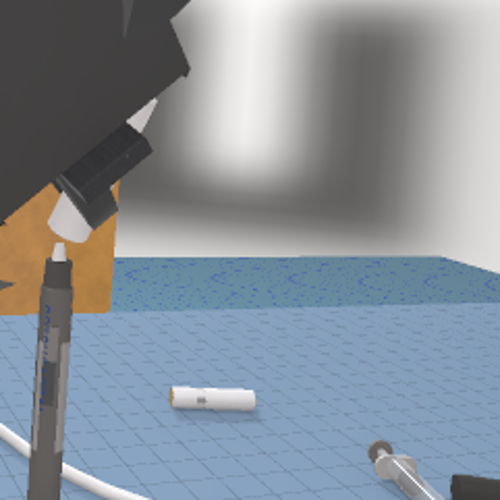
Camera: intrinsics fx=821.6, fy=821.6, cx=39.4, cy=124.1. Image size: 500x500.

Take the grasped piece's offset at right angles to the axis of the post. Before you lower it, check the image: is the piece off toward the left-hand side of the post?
No

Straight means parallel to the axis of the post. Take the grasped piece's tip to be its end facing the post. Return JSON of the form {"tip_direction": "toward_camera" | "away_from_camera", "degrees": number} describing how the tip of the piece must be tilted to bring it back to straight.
{"tip_direction": "toward_camera", "degrees": 14}

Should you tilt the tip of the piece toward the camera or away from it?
toward

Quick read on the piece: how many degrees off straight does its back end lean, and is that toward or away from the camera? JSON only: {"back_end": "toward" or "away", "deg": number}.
{"back_end": "toward", "deg": 14}

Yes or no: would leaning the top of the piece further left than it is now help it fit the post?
yes

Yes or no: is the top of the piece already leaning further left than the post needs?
no
